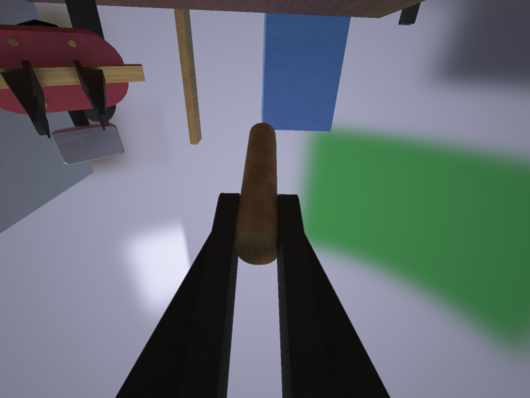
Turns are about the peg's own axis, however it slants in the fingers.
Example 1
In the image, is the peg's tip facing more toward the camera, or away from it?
away

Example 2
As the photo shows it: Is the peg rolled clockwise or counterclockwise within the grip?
counterclockwise
